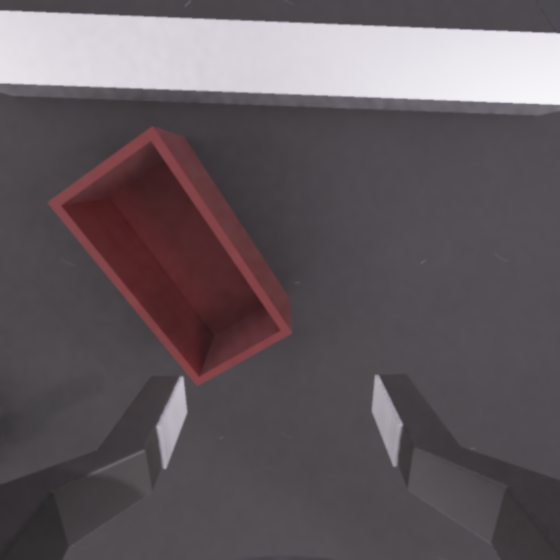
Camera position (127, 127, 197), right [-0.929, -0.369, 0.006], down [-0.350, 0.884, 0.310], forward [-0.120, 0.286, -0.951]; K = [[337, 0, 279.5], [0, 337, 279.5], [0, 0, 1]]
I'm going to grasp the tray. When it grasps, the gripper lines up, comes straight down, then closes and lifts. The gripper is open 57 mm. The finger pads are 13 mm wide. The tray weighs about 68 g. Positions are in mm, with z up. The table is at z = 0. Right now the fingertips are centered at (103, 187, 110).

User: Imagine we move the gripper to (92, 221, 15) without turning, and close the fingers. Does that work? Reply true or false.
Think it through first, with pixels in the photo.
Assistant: Open fingertips: (227, 344) and (322, 344)
Their height above the table: 15 mm
Way in: a finger hits the tray at (217, 366).
Answer: false
